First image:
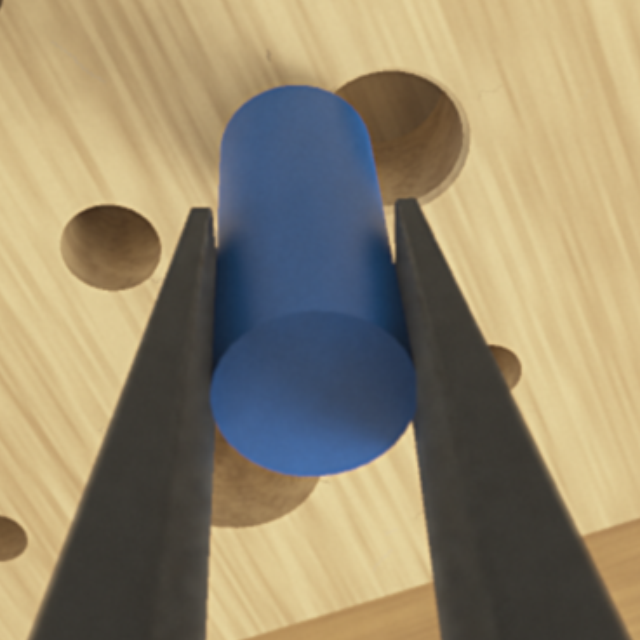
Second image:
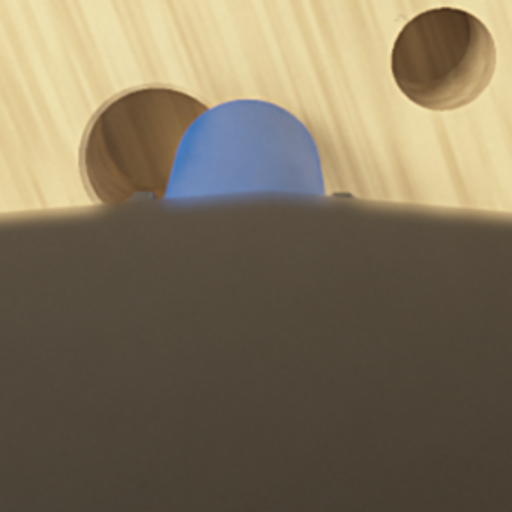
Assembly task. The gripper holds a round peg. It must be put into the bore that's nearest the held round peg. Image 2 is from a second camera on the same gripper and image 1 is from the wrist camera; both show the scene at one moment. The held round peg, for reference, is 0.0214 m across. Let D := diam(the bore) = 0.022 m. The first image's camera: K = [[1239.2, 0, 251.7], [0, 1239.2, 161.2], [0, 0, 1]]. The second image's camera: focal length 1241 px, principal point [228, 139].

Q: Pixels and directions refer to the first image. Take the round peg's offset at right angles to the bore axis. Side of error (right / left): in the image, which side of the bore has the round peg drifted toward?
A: Left
